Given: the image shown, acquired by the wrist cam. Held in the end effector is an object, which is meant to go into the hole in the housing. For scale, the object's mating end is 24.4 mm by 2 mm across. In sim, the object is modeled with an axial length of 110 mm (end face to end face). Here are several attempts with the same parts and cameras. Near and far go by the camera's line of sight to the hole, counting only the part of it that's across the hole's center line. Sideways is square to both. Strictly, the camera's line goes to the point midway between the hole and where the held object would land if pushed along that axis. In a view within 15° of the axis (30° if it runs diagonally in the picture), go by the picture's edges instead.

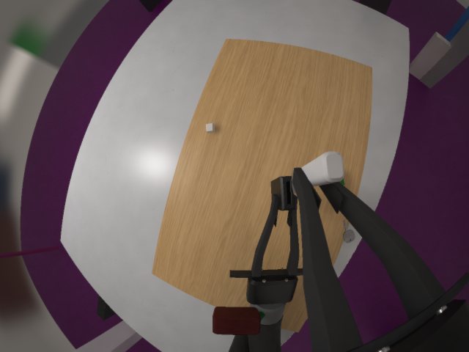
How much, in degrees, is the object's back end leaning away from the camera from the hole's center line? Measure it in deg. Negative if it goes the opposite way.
-4
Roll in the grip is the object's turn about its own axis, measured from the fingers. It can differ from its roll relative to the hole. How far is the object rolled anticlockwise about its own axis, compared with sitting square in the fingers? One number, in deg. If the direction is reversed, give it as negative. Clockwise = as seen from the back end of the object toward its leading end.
0
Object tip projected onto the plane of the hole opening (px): (288, 183)
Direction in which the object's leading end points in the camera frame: [0.05, 0.12, 0.99]

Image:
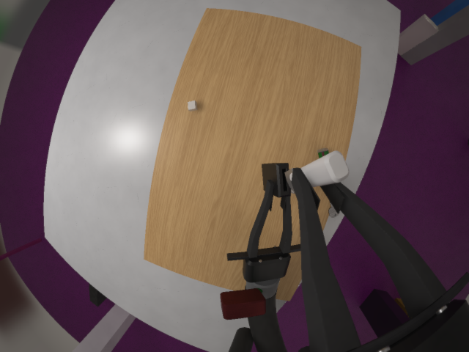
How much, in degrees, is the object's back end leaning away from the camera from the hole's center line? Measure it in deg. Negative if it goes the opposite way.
-10
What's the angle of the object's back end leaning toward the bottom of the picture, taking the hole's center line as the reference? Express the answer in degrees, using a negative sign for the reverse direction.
-9
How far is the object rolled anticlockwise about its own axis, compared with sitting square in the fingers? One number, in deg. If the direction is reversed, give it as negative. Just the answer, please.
+22
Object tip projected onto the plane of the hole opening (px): (282, 181)
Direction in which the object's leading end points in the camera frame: [-0.02, 0.13, 0.99]

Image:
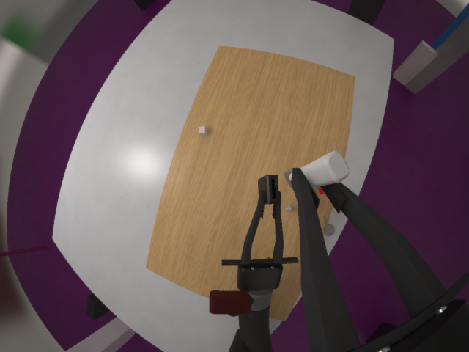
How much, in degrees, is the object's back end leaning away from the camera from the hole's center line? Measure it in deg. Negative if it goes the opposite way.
-4
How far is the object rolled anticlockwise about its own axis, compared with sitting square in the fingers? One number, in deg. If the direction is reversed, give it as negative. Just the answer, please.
+29
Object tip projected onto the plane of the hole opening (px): (275, 186)
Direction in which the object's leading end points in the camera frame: [-0.02, 0.13, 0.99]

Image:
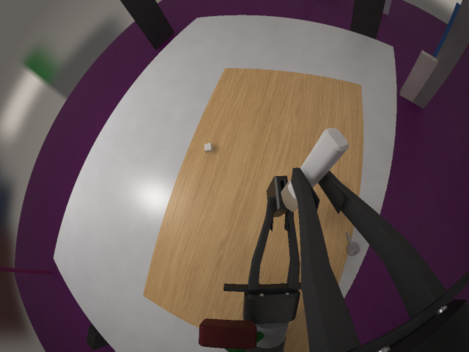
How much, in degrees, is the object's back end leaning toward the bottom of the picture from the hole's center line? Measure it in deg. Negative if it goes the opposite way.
-10
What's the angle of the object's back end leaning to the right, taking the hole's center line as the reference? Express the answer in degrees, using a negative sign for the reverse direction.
+5
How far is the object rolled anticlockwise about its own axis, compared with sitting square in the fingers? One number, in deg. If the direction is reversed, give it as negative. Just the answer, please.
+23
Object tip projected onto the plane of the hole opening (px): (282, 206)
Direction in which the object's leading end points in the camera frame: [-0.10, 0.49, 0.86]

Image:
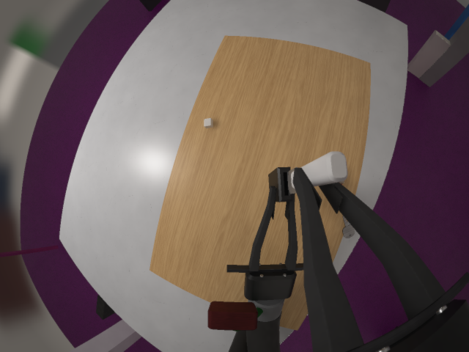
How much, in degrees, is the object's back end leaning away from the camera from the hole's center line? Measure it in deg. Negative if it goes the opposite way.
0
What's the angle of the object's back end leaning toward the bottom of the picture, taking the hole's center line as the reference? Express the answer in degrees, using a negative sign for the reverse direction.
0
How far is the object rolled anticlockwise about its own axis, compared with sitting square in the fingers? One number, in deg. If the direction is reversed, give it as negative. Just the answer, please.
0
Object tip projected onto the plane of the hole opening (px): (286, 183)
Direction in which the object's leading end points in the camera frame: [-0.02, 0.13, 0.99]

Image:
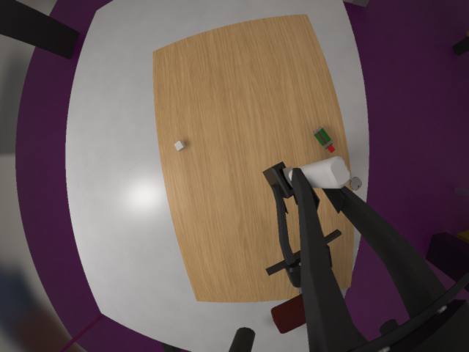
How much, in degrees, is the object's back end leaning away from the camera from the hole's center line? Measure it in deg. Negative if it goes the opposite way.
0
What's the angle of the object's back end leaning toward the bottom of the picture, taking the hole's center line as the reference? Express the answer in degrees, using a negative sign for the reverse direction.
0
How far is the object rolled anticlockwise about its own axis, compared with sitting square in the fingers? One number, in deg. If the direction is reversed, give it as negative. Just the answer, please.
+27
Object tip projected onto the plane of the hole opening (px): (285, 179)
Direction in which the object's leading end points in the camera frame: [-0.04, 0.05, 1.00]

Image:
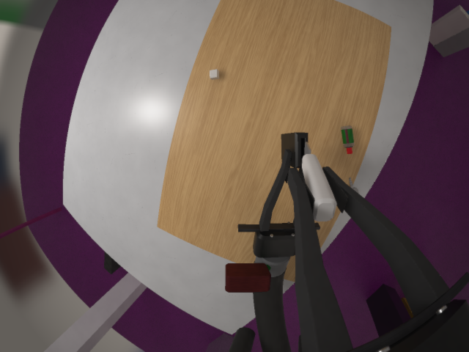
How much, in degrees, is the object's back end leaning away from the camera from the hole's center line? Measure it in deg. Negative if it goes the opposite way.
-11
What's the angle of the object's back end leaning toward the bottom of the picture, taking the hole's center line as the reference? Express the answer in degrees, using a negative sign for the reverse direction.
+18
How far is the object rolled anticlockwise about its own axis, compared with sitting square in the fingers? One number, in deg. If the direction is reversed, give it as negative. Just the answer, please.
+3
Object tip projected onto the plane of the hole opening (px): (303, 150)
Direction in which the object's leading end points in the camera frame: [0.19, -0.45, 0.87]

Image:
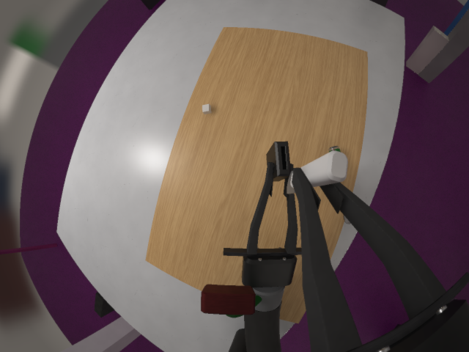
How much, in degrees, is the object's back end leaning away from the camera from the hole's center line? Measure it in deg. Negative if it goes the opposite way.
0
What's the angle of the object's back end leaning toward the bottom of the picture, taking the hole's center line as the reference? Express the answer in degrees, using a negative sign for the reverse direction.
0
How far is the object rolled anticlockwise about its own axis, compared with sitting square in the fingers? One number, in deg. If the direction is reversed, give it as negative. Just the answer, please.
-15
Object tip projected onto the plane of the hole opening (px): (288, 183)
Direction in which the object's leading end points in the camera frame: [-0.02, 0.13, 0.99]
